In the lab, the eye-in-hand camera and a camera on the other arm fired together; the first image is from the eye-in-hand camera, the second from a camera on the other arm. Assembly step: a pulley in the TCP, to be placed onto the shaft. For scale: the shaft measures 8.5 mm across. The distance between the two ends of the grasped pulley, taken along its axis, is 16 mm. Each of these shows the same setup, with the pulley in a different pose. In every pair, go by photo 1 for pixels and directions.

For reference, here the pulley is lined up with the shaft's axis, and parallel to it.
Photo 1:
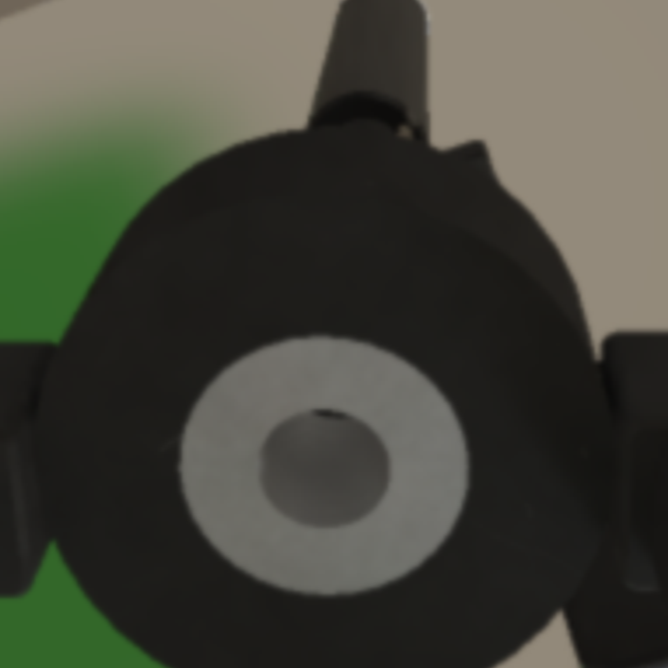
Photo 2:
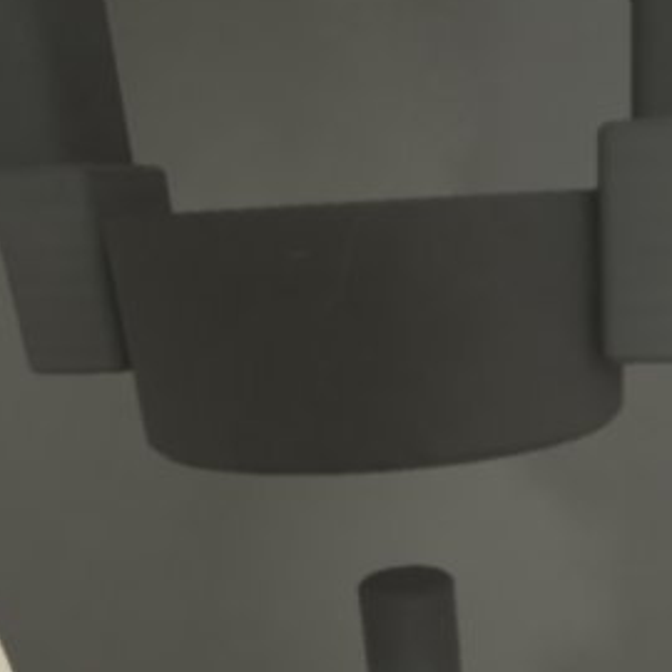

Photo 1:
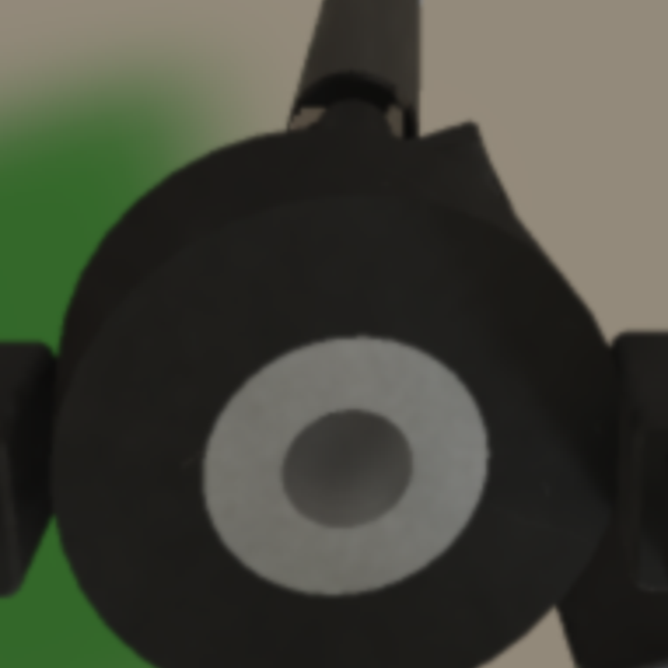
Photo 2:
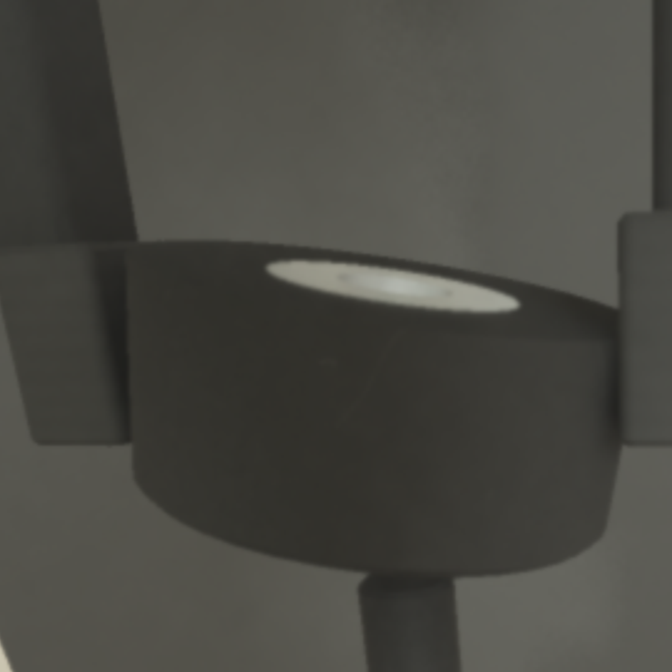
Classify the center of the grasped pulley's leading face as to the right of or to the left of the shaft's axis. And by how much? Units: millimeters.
0.3 mm left
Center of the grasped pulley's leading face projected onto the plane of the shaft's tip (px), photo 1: (321, 323)
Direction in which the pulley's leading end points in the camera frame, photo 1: [-0.18, -0.32, 0.93]

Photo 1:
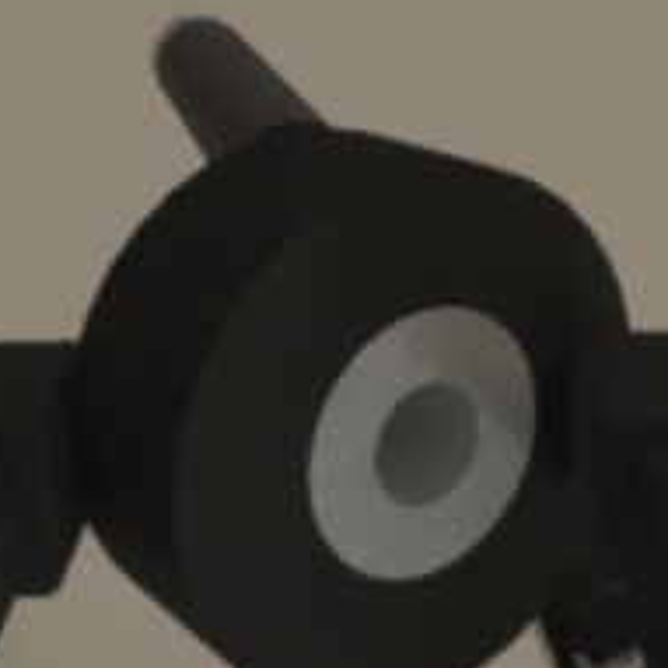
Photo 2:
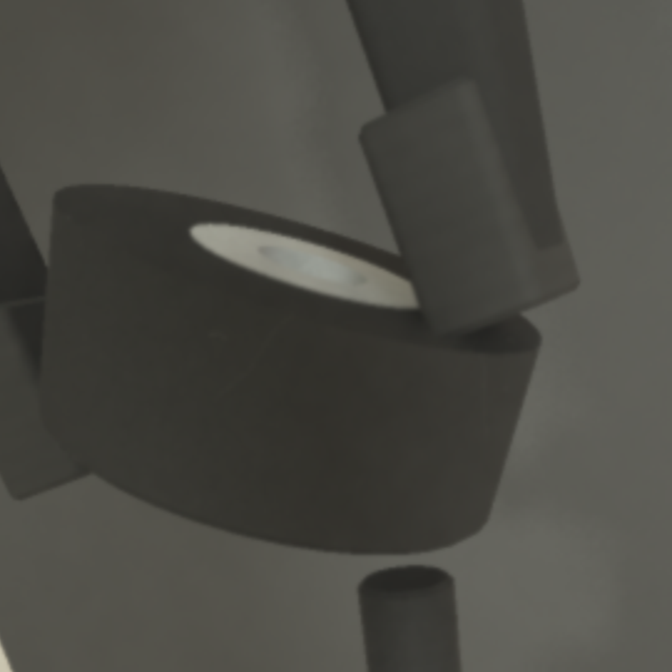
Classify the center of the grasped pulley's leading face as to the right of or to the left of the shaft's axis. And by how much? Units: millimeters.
11.3 mm left
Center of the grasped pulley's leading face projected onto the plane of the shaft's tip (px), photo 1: (272, 329)
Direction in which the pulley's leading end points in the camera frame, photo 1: [-0.59, -0.20, 0.78]

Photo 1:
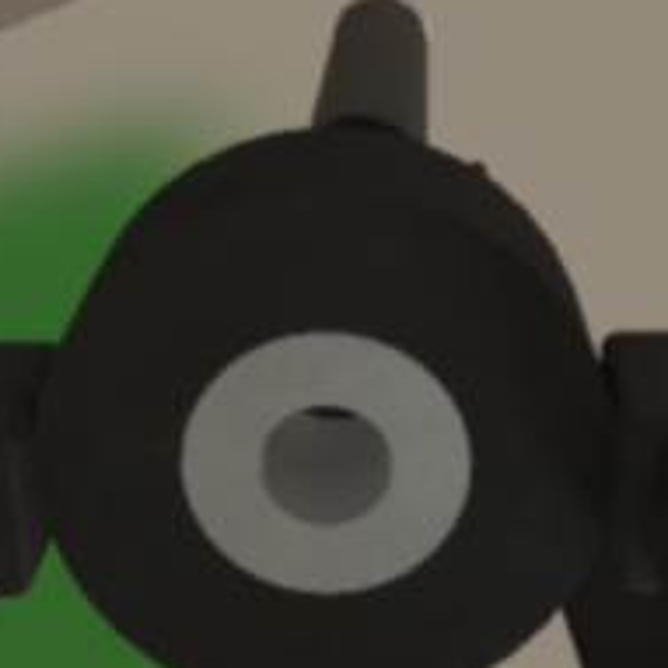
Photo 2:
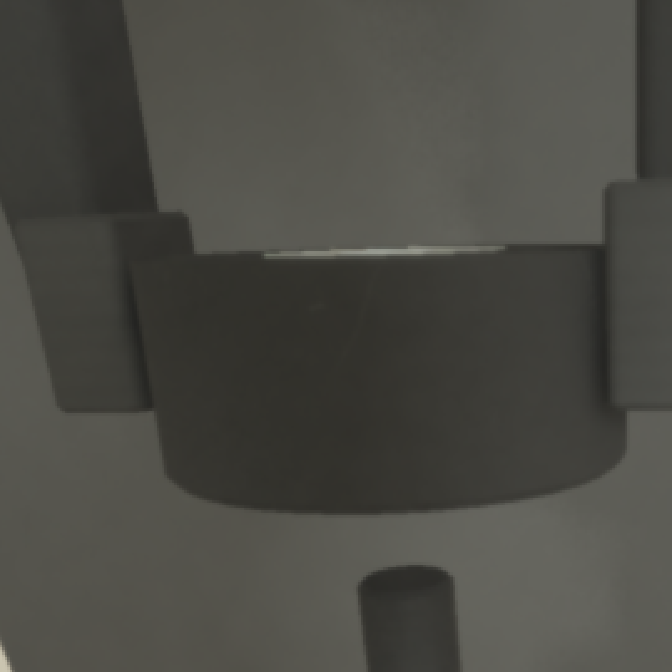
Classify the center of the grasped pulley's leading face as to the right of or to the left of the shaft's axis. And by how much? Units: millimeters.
0.3 mm left
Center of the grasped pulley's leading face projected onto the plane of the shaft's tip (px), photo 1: (340, 318)
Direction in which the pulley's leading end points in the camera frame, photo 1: [-0.01, -0.30, 0.95]
